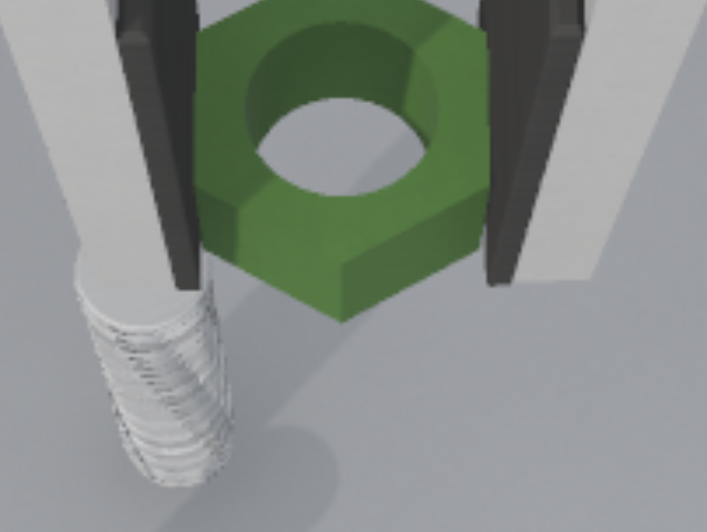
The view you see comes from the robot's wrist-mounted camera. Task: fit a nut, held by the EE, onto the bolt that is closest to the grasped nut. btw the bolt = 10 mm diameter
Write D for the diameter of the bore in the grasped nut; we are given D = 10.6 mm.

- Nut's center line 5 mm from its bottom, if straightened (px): (341, 137)

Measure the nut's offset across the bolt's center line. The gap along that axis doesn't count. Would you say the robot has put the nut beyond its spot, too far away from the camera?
No

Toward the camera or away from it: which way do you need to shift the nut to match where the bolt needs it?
Away
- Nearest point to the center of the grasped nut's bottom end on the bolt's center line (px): (103, 95)

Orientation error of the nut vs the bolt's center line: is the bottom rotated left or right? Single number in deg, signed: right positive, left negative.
0
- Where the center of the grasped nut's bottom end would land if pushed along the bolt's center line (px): (340, 338)
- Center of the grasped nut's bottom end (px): (341, 179)
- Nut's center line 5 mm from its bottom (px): (341, 138)
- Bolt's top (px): (142, 267)
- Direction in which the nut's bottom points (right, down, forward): [0.00, 0.27, 0.96]
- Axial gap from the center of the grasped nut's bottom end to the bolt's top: 24.3 mm
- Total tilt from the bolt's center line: 0°
